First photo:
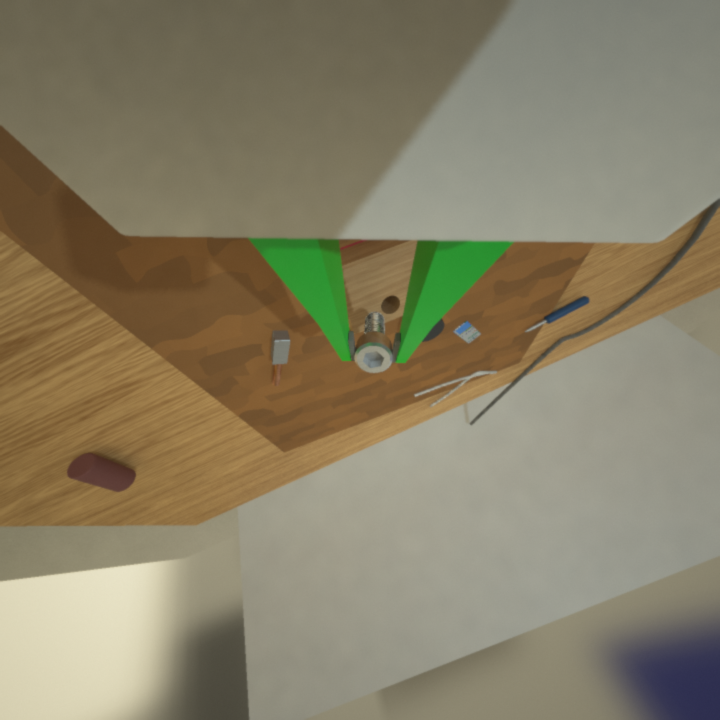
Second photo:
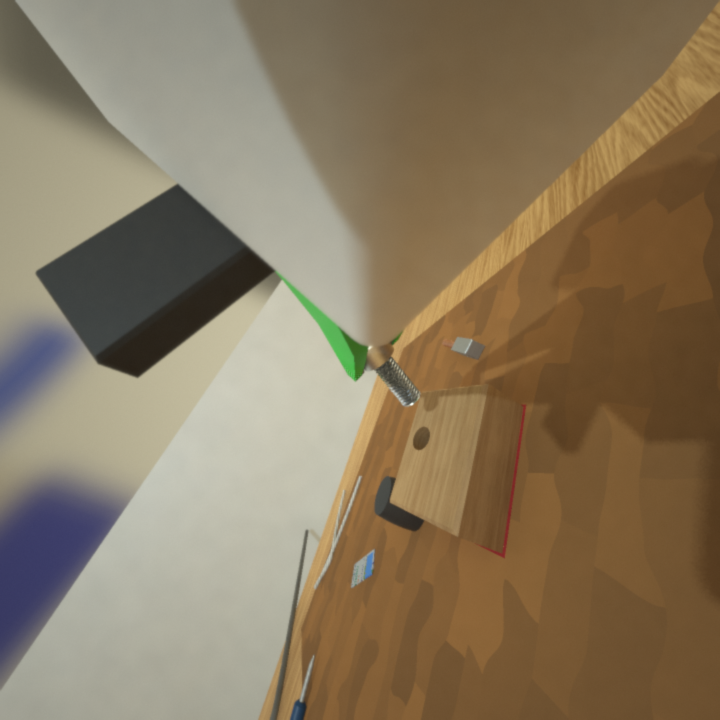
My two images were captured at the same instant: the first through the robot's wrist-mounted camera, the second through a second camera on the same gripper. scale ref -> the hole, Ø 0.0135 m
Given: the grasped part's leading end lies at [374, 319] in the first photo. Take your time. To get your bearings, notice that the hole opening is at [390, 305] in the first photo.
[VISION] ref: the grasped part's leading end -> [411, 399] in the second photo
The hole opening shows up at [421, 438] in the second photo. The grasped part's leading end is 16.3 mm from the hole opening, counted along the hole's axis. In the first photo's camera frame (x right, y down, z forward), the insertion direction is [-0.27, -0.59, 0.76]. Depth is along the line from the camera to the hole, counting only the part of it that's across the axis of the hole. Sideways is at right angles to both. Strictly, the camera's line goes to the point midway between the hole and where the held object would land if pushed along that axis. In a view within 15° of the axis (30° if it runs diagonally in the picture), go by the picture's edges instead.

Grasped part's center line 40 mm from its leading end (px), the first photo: [373, 358]
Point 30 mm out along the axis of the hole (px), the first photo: [409, 327]
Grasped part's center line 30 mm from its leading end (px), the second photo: [378, 358]
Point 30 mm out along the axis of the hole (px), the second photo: [377, 416]
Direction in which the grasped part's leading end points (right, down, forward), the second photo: [0.62, 0.73, 0.29]
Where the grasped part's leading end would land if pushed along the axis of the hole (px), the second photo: [433, 411]
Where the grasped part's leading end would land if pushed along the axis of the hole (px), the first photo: [367, 307]

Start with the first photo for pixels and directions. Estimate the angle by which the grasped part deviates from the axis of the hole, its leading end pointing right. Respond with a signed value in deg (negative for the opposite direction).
+15

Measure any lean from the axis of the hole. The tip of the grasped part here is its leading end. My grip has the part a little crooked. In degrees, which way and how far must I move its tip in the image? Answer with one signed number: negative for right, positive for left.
15°

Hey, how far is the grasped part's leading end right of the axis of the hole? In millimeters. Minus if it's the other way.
-13.4

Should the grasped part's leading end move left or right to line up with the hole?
Right

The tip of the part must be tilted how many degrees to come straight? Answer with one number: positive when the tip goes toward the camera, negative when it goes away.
+12°

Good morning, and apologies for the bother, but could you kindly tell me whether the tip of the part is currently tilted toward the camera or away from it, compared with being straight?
Away

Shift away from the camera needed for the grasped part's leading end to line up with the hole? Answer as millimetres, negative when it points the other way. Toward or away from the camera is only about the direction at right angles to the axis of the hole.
+9.3

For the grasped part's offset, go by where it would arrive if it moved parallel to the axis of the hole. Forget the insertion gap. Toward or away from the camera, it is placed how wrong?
Too much toward the camera

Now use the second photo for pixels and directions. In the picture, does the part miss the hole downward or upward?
It misses upward in the picture.
